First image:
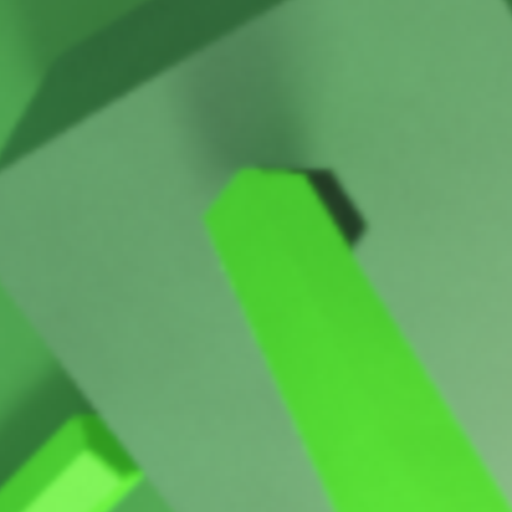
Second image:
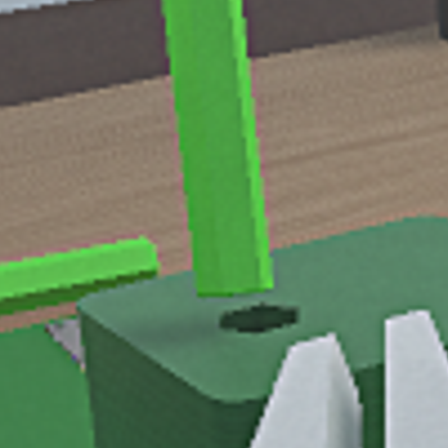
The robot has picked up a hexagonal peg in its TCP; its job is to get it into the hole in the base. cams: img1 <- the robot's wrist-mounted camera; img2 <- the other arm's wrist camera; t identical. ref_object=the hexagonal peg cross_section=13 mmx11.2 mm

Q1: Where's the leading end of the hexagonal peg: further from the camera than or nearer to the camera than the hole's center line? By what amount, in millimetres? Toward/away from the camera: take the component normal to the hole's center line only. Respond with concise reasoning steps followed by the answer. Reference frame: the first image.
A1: The first image: leading end at (262, 220), hole at (296, 226)
The second image: leading end at (235, 294), hole at (258, 317)
Let g be the gap along the axis, d the offset away from the first image's camera, and s the offset to the right in the first image
s ≈ -3.7 mm
In the first image it looks 0.0 mm out along the axis: 0.4 g + 0.91 d + 0.02 s = 0.0
In the second image it looks 4.2 mm out along the axis: 0.94 g - 0.1 d + 0.32 s = 4.2
Solving: g = 5.5 mm, d = -2.3 mm
Answer: 2.3 mm nearer
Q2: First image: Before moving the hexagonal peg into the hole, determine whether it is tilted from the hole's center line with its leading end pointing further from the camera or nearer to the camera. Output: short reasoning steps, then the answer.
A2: Leading end at (262, 220)
50 mm back along its center line: (375, 432)
If it were straight, that would be at (207, 465)
The difference has a component of 53.0 px nearer to the camera
At about 10.7 px/mm, that's 53.0 / 10.7 = 5.0 mm
Its tail end leans asin(5.0 / 50) = 6° that way, so its leading end points further from the camera
Answer: Further
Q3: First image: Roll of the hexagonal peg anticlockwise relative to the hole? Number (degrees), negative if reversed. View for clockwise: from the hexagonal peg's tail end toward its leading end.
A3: -12
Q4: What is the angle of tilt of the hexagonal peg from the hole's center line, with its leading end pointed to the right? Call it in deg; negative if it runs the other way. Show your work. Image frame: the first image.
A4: Leading end at (262, 220)
50 mm back along its center line: (375, 432)
If it were straight, that would be at (207, 465)
The difference has a component of 158.2 px to the right
At about 12.36 px/mm, that's 158.2 / 12.36 = 12.8 mm
Its tail end leans asin(12.8 / 50) = 15° that way, so its leading end points to the left
Answer: -15
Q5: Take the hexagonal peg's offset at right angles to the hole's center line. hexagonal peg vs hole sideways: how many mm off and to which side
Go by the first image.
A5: 3.7 mm, left
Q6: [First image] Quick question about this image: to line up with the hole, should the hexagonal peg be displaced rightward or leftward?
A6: It should be displaced rightward.
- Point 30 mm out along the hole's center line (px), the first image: (272, 354)
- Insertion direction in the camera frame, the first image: [-0.03, -0.53, 0.85]
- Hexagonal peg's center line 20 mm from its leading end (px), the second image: (222, 174)
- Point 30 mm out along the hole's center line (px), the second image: (241, 145)
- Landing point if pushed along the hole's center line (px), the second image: (238, 324)
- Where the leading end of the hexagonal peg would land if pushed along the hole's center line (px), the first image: (267, 200)
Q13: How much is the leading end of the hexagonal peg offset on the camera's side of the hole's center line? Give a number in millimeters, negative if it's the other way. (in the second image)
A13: 2.7
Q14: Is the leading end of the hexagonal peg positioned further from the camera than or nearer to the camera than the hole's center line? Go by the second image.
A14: Nearer
